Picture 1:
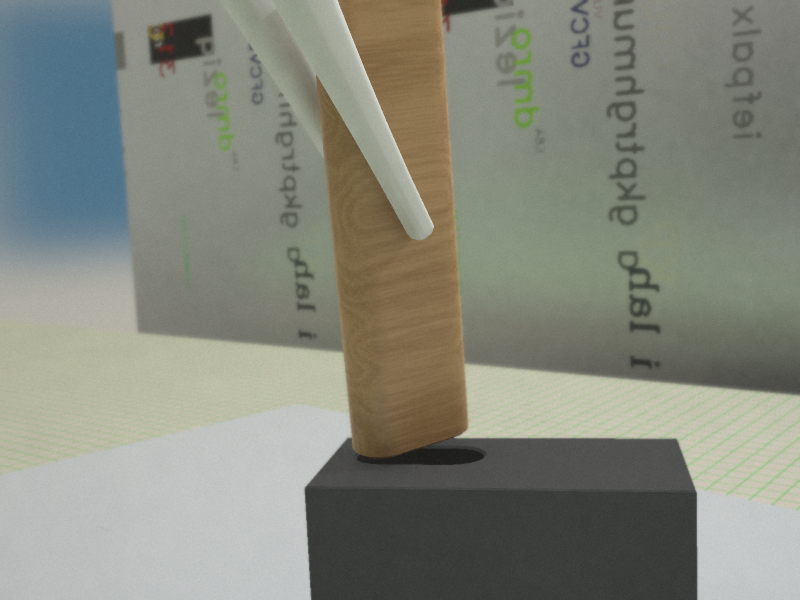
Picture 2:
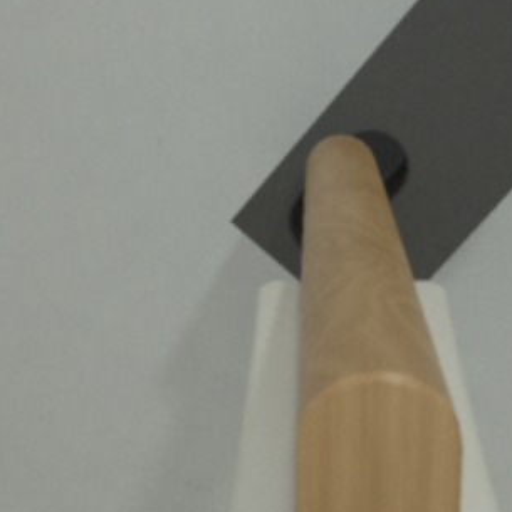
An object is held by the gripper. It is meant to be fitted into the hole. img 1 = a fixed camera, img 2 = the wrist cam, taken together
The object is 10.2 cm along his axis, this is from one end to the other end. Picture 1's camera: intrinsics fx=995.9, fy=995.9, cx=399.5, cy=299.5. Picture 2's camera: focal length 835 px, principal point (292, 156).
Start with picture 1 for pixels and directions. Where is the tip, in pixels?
(411, 437)
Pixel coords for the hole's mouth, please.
(419, 454)
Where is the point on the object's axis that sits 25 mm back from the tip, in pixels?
(403, 335)
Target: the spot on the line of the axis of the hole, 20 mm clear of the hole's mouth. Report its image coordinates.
(416, 370)
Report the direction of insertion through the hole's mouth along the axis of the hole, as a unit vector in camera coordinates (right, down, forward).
[0.05, 0.99, 0.12]
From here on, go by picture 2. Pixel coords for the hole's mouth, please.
(347, 195)
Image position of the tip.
(340, 204)
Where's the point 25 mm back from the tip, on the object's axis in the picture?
(345, 243)
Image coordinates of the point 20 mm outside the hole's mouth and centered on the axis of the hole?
(340, 212)
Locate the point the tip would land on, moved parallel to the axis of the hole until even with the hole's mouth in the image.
(342, 201)
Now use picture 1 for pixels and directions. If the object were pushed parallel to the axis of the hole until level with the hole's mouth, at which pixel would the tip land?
(412, 454)
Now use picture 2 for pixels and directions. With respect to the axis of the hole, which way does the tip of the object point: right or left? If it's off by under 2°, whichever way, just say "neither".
Left
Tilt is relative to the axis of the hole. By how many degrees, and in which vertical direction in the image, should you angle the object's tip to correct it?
6° down
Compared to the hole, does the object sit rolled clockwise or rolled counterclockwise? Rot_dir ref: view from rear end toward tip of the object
Counterclockwise
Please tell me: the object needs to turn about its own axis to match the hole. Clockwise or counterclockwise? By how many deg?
40° clockwise
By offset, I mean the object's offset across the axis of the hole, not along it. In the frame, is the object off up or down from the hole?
down
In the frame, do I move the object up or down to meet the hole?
up
